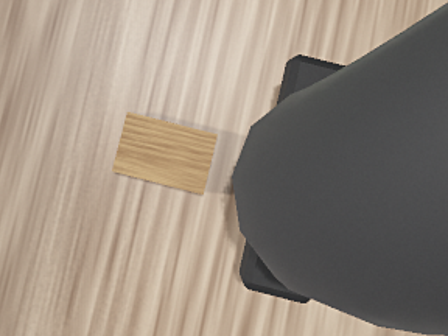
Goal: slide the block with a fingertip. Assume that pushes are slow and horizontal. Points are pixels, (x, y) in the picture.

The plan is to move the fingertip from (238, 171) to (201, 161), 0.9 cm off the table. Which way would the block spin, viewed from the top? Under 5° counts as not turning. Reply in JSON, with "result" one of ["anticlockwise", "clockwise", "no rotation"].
{"result": "no rotation"}
